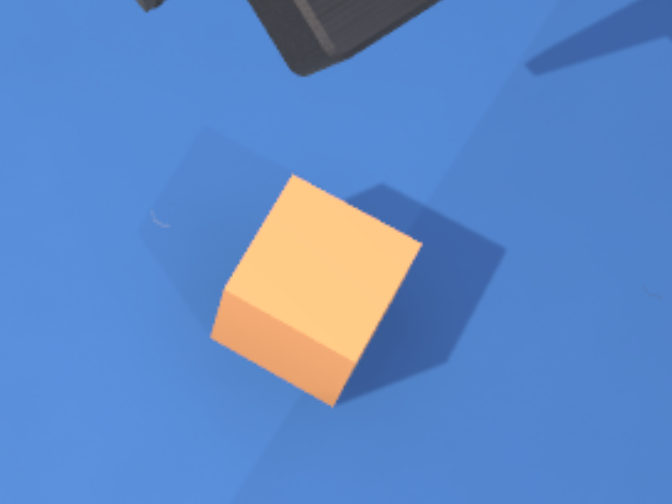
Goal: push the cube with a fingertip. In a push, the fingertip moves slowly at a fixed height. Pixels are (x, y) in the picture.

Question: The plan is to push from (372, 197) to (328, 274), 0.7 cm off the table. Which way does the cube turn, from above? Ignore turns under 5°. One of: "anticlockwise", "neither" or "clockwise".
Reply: neither
